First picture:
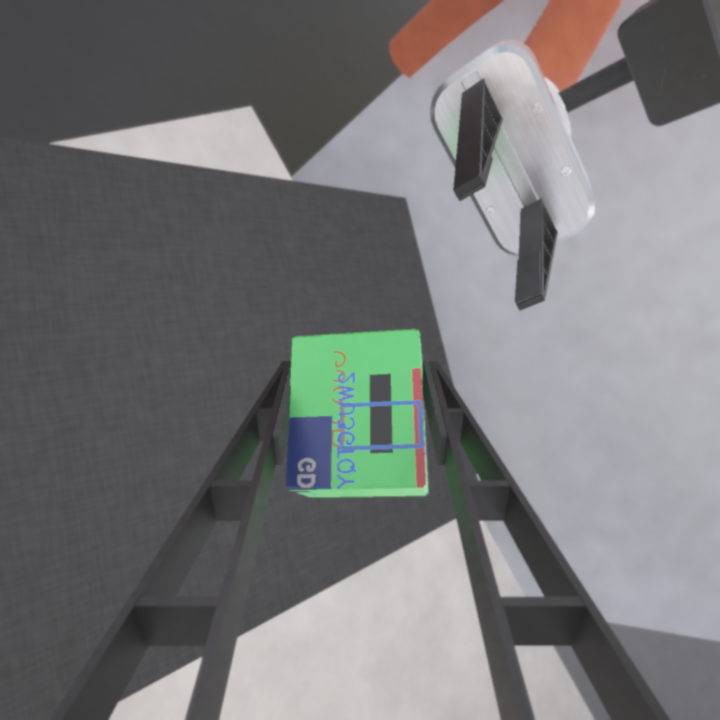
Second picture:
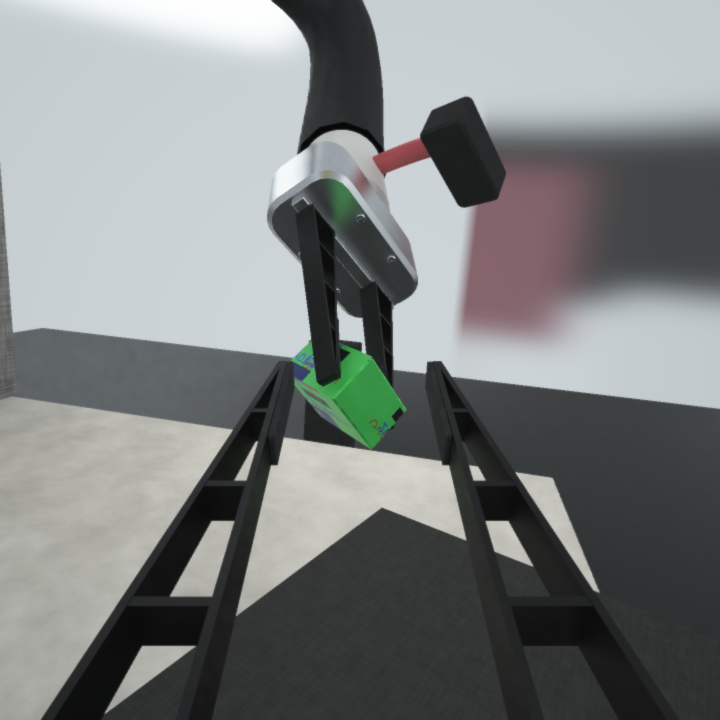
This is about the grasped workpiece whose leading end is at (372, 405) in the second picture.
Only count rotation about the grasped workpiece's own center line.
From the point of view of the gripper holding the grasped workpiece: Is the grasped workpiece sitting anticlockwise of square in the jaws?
yes
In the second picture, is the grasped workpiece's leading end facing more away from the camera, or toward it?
toward
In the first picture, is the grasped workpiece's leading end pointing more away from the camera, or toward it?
away
